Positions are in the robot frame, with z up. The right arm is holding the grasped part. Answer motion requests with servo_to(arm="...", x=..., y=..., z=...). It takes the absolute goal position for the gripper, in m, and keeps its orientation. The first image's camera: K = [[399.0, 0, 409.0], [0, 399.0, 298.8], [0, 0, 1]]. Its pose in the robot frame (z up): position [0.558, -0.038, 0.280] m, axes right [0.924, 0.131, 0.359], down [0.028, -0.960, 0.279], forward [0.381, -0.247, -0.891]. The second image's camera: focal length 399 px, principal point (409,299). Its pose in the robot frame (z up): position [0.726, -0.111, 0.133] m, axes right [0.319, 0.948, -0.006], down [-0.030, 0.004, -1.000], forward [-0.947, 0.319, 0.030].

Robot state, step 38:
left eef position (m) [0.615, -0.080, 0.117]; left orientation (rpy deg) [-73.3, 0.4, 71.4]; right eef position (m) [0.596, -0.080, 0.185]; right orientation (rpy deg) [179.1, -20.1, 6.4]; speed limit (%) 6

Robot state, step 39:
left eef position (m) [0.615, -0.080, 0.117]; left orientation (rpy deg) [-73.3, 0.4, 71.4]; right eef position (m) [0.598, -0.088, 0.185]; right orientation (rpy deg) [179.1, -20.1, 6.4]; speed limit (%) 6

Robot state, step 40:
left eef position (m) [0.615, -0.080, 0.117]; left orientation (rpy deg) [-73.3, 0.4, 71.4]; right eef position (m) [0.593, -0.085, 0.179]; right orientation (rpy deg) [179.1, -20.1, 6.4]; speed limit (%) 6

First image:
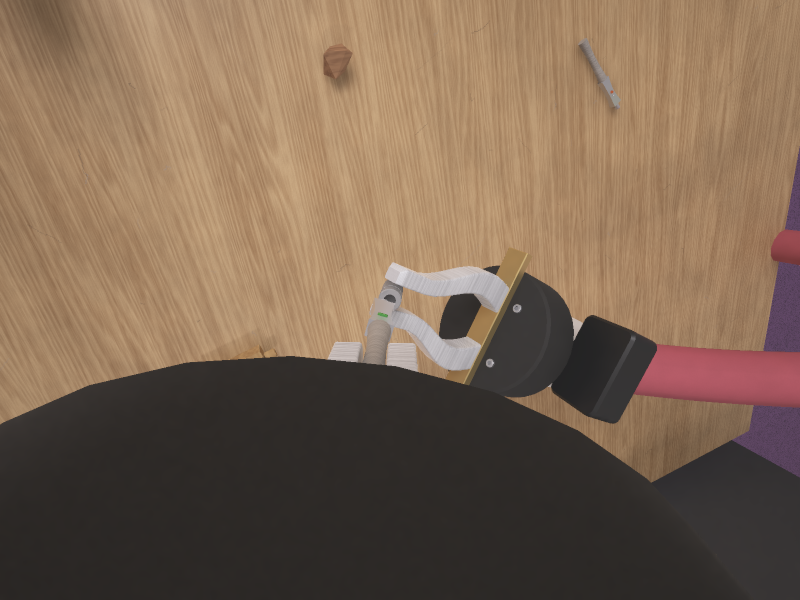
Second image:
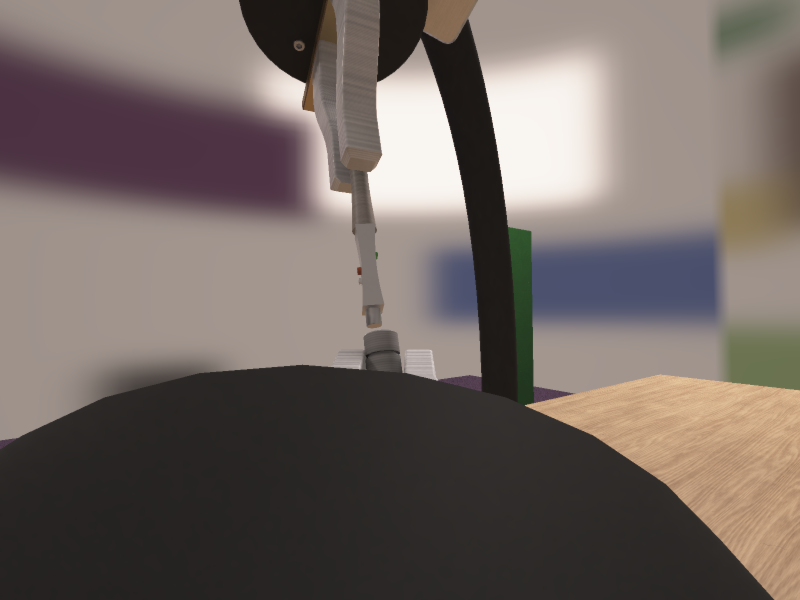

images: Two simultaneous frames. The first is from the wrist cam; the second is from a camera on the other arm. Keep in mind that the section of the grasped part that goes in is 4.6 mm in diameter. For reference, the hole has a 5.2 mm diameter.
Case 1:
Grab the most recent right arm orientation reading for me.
[179.1, -20.1, 6.4]
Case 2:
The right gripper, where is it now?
[0.593, -0.085, 0.179]
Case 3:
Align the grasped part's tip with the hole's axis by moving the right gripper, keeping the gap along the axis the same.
servo_to(arm="right", x=0.595, y=-0.084, z=0.180)
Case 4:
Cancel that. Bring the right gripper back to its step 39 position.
servo_to(arm="right", x=0.598, y=-0.088, z=0.185)
